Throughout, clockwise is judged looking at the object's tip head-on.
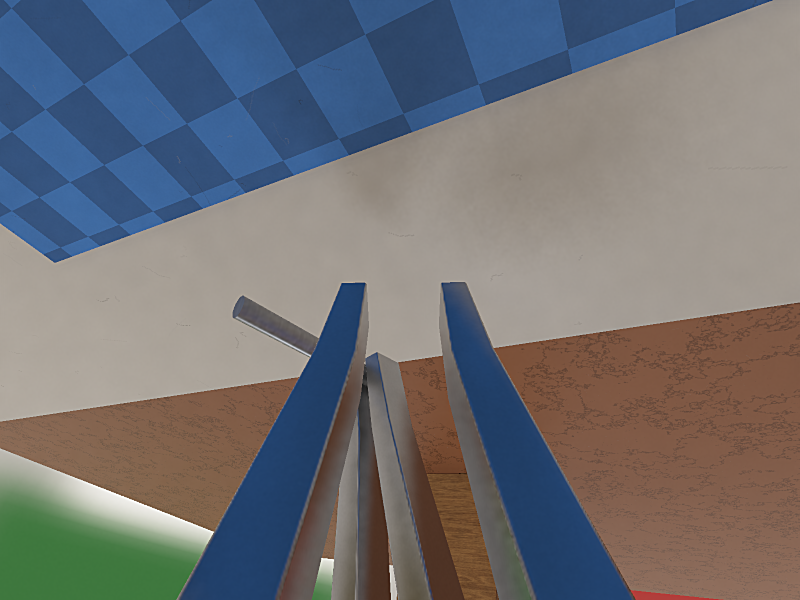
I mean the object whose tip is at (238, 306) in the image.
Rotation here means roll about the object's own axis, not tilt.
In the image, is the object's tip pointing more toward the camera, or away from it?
Toward
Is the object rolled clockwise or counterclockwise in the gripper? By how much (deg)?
Clockwise, 13°
